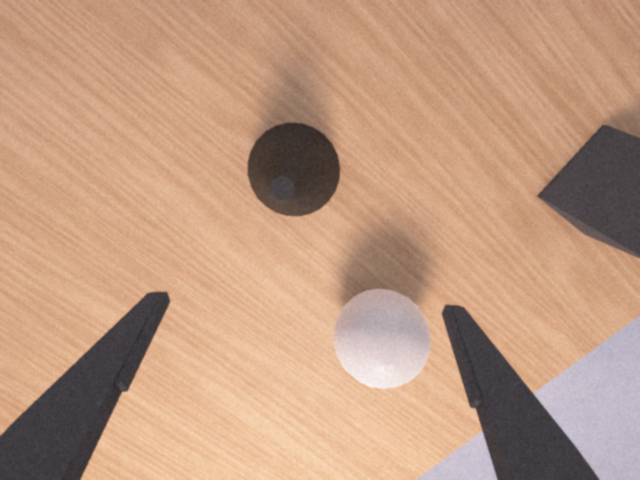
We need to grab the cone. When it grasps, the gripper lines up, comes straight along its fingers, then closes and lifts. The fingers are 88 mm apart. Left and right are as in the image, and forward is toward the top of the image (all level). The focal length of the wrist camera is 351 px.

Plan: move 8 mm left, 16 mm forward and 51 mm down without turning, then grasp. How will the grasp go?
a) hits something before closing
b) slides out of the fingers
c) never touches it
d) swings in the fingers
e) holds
c

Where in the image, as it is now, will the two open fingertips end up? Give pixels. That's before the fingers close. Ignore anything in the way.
(194, 210) and (392, 219)

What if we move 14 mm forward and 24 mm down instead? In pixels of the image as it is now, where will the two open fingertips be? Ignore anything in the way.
(191, 232) and (425, 243)

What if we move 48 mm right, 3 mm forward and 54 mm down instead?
(321, 235) and (511, 244)

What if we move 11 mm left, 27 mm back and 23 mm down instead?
(176, 328) and (390, 338)

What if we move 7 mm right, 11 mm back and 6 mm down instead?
(201, 315) and (454, 327)

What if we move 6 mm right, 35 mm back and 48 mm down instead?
(234, 315) and (416, 323)

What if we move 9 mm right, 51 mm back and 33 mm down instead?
(234, 363) and (426, 372)

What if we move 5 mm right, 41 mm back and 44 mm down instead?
(231, 329) and (415, 338)
